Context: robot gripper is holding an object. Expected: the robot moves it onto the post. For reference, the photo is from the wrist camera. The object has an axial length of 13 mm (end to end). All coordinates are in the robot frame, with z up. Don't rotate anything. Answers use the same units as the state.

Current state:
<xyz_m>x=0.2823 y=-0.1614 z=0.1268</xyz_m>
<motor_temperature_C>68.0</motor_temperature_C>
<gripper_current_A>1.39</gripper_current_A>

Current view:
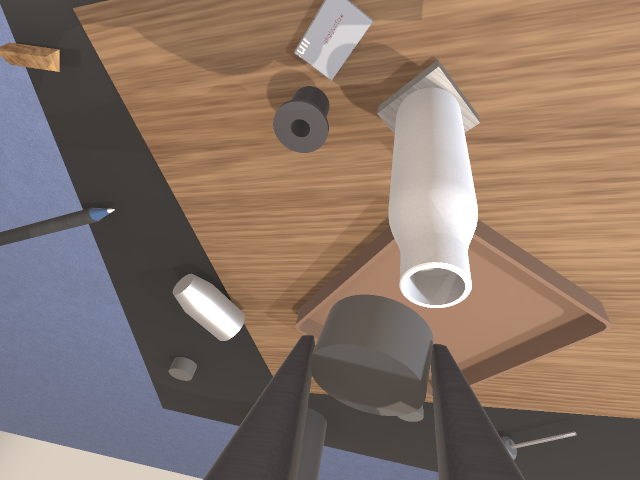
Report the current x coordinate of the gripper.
0.2823 m
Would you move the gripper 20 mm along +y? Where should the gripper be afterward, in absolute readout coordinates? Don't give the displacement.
x=0.2823 y=-0.1414 z=0.1268
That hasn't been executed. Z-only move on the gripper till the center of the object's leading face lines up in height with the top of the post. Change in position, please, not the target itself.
x=0.0000 y=0.0000 z=-0.0196
